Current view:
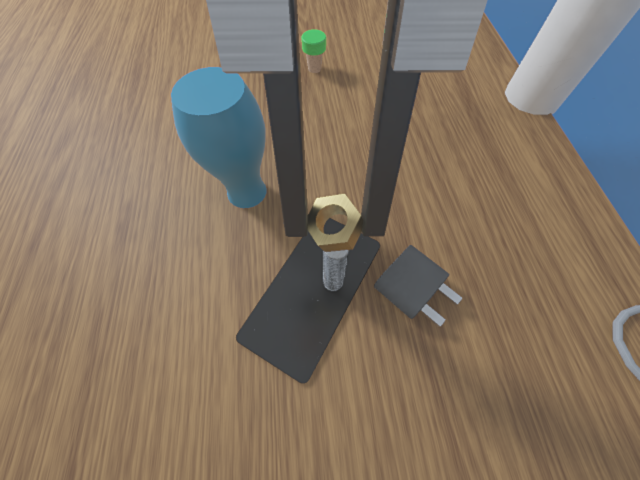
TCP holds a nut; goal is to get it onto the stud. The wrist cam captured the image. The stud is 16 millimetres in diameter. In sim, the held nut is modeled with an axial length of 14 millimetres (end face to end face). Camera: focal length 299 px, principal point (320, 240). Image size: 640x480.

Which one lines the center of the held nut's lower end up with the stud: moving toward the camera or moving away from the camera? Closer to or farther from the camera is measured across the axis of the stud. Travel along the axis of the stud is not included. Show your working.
Leading end at (337, 228), stud at (336, 246)
Gap along the axis ≈ 20.1 mm
Pushed straight on, it lands at (336, 244)
Its miss has a component of 2.2 px away from the camera
Scale that way ≈ 1.5 px/mm
Offset = 2.2 / 1.5 = 1.5 mm
Answer: Toward
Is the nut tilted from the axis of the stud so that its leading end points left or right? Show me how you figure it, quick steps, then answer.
Leading end at (337, 228)
10 mm back along its center line: (333, 221)
If it were straight, that would be at (338, 218)
The difference has a component of 5.3 px left
At about 1.96 px/mm, that's 5.3 / 1.96 = 2.7 mm
Its back end leans asin(2.7 / 10) = 16° that way, so its leading end points right
Answer: Right
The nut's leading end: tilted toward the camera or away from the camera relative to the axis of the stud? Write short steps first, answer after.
Leading end at (337, 228)
10 mm back along its center line: (333, 221)
If it were straight, that would be at (338, 218)
The difference has a component of 3.0 px toward the camera
At about 1.69 px/mm, that's 3.0 / 1.69 = 1.8 mm
Its back end leans asin(1.8 / 10) = 10° that way, so its leading end points away from the camera
Answer: Away
